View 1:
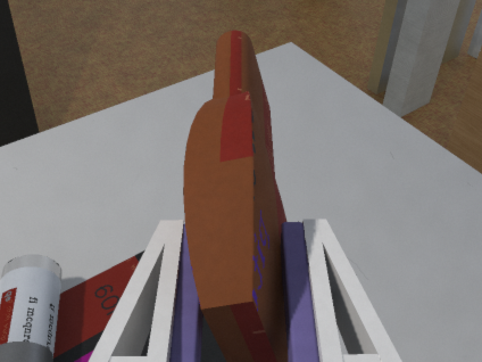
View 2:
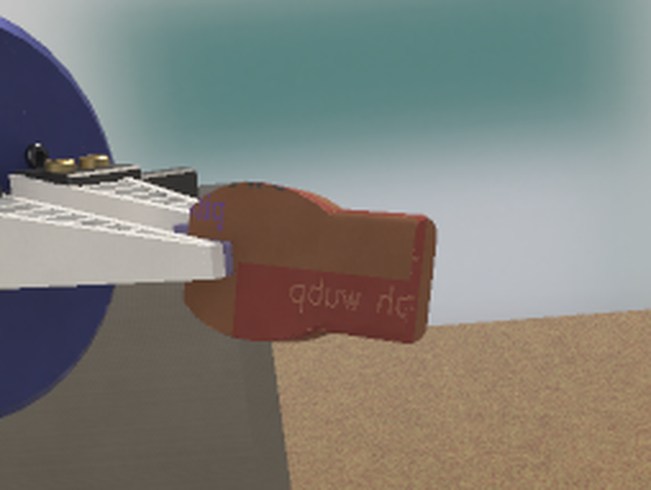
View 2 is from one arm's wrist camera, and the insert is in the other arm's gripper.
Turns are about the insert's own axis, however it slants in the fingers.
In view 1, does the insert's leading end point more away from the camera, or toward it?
Away
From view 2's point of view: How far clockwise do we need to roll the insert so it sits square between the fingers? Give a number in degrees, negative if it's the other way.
-13.7
